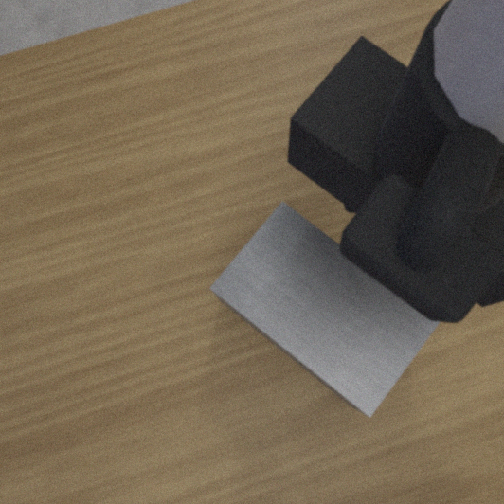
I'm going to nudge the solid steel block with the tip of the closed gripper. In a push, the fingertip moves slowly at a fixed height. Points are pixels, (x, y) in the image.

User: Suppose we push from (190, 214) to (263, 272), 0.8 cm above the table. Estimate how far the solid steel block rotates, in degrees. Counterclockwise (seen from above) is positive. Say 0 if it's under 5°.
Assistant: 0
